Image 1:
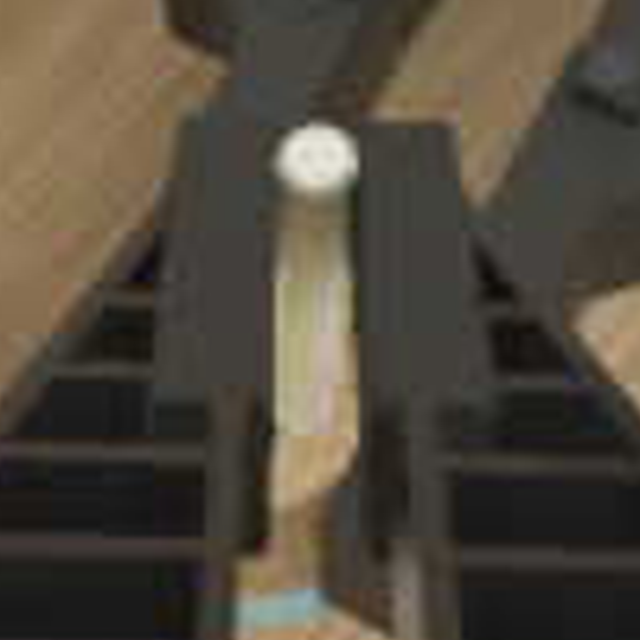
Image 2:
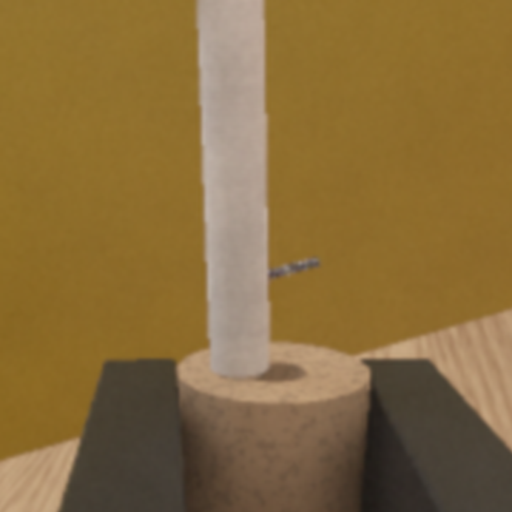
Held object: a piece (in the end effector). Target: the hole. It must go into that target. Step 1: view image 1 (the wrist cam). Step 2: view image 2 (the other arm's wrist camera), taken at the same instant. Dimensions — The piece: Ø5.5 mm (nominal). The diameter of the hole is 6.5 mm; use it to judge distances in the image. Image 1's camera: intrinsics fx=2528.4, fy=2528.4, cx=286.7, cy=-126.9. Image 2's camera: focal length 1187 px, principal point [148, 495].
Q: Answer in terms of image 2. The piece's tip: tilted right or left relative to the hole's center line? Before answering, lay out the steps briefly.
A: Tip at [240, 373]
30 mm back along its center line: [231, 34]
If it were straight, that would be at [248, 33]
The difference has a component of 16.8 px left
At about 11.91 px/mm, that's 16.8 / 11.91 = 1.4 mm
Its tail end leans asin(1.4 / 30) = 3° that way, so its tip points right
Answer: Right

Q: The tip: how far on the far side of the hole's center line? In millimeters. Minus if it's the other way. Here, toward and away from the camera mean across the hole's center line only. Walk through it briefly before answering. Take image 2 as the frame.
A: Image 2: tip at [240, 373], hole at [273, 370]
Image 1: tip at [299, 406], hole at [257, 405]
Let g be the gap along the axis, d the offset away from image 2's camera, and s the offset to the right in image 2
s ≈ -3.1 mm
In image 2 it looks -0.3 mm out along the axis: 0.95 g + 0.31 d = -0.3
In image 1 it looks -0.4 mm out along the axis: 0.36 g - 0.73 d + 0.58 s = -0.4
Solving: g = 0.3 mm, d = -1.8 mm
Answer: -1.8
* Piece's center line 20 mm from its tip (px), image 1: [305, 317]
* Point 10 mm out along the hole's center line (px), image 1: [253, 360]
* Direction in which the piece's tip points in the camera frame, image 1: [-0.02, 0.53, 0.85]
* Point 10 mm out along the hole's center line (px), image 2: [276, 267]
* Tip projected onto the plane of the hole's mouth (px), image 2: [239, 375]
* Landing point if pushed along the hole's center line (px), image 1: [299, 407]

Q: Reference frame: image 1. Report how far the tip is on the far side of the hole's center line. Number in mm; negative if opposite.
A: -0.5

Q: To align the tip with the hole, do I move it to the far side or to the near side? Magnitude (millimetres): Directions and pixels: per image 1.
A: 0.5 mm to the far side
